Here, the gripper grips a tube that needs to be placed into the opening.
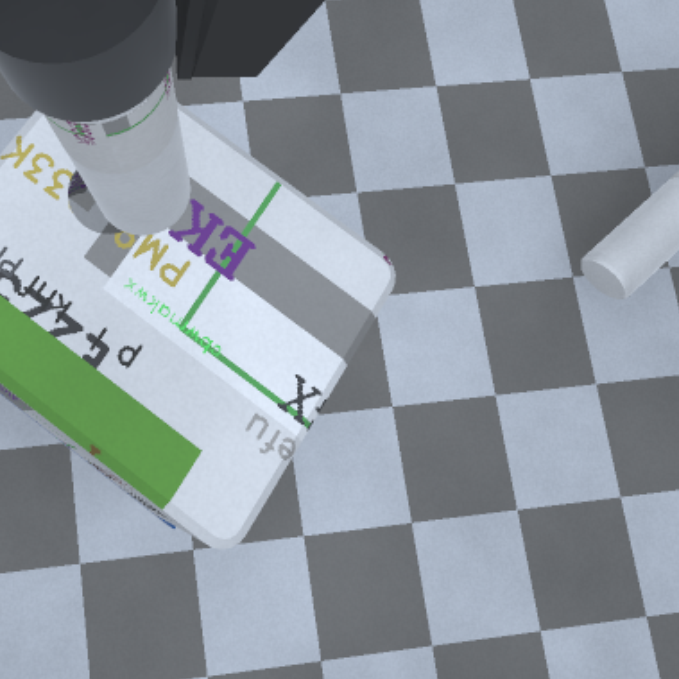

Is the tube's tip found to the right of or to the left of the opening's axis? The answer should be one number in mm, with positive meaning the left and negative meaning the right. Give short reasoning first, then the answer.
Leading end at [143, 190], opening at [107, 194]
Gap along the axis ≈ 31.7 mm
Pushed straight in, it lands at [114, 227]
Its miss has a component of 5.9 px to the right
Scale that way ≈ 5.24 px/mm
Offset = 5.9 / 5.24 = 1.1 mm
=> -1.1
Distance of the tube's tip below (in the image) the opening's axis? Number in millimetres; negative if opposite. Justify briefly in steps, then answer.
Leading end at [143, 190], opening at [107, 194]
Gap along the axis ≈ 31.7 mm
Pushed straight in, it lands at [114, 227]
Its miss has a component of 32.7 px toward the bottom of the picture
Scale that way ≈ 5.22 px/mm
Offset = 32.7 / 5.22 = 6.3 mm
=> 6.3
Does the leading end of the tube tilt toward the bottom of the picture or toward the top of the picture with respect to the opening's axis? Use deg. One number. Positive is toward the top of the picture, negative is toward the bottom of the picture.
-2
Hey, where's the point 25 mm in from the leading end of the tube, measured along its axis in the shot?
[126, 143]
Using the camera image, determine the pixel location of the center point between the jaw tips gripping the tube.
[75, 40]
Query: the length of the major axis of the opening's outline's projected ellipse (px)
80
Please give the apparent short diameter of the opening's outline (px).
77
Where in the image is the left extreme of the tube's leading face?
[101, 191]
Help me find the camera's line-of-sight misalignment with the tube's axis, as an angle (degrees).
15
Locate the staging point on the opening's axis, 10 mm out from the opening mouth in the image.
[115, 182]
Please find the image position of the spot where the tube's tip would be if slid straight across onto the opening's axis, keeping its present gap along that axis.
[135, 151]
